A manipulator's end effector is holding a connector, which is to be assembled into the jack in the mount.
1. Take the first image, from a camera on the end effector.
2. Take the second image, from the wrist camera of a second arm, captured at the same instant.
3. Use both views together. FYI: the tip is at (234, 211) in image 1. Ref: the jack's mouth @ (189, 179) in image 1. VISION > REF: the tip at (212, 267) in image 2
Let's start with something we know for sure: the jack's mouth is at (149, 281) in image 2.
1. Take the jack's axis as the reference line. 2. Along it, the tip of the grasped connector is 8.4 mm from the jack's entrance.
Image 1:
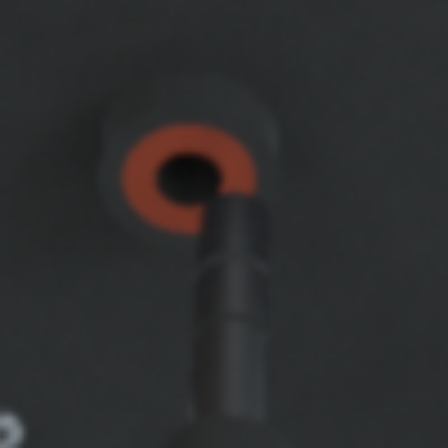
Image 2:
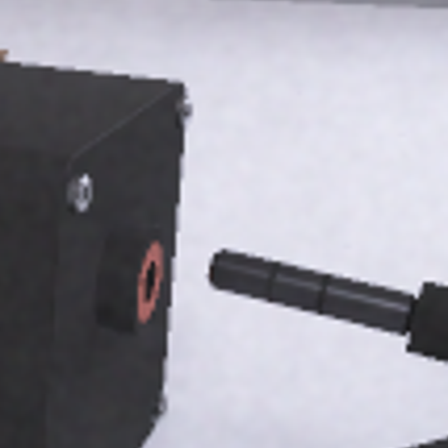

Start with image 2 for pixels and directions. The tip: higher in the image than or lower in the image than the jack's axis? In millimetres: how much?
3.8 mm higher

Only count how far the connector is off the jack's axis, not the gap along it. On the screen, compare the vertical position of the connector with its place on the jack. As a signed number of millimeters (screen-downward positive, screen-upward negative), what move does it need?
+3.8 mm

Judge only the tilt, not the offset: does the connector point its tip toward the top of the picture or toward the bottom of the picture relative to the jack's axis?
up

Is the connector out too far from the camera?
Yes

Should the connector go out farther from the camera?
No
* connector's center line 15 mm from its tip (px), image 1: (231, 327)
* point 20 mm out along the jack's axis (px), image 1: (185, 315)
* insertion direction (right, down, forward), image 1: [0.00, -0.56, 0.83]
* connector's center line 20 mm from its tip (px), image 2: (345, 299)
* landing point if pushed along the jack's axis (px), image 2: (158, 258)
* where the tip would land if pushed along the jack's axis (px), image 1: (234, 158)
